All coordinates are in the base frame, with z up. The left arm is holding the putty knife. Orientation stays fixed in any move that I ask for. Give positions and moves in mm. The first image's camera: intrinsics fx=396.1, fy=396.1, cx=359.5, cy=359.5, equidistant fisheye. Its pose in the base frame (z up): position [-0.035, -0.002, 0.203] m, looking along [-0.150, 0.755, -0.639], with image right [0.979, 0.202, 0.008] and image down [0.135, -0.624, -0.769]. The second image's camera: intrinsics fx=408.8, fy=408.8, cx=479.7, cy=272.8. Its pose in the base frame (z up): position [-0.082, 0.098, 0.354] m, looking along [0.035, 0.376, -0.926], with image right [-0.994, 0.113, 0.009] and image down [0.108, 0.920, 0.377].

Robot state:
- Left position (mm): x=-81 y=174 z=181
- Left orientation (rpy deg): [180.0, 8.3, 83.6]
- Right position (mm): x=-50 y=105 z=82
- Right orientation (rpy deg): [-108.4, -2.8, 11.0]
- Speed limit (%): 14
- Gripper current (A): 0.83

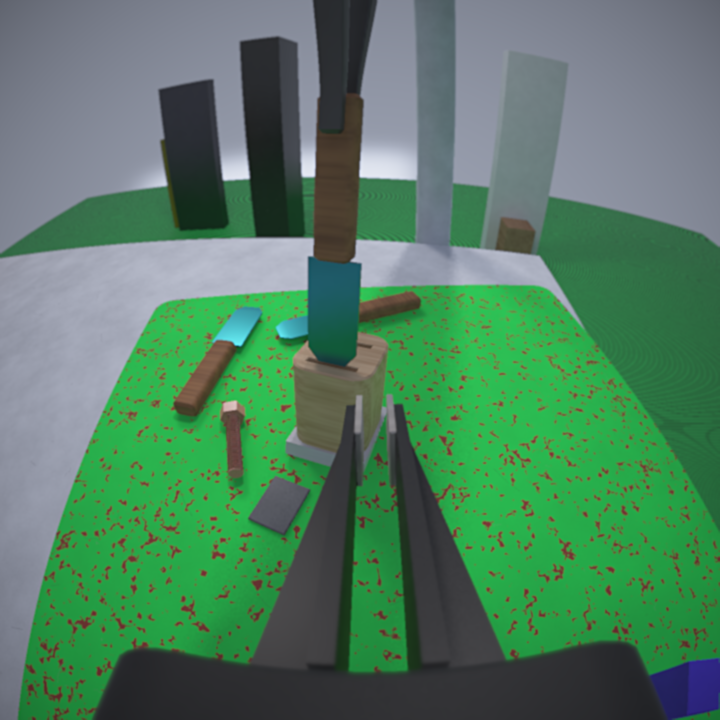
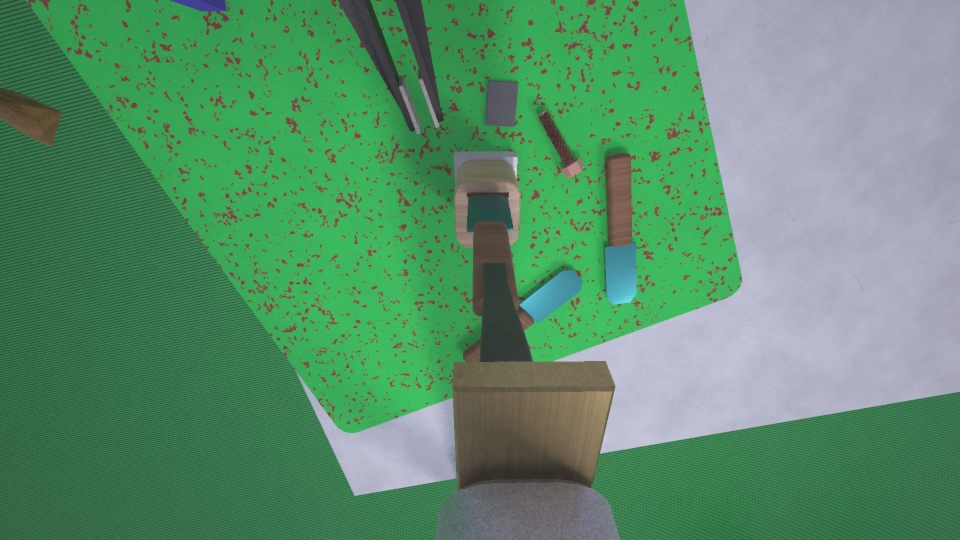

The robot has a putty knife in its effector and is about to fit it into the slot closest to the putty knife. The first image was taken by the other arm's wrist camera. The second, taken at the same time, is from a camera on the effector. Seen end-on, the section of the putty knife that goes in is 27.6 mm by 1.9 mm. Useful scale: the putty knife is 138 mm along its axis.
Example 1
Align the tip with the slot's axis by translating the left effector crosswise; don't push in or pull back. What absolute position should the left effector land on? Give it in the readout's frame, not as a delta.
x=-81 y=174 z=181
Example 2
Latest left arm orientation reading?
[180.0, 8.3, 83.6]
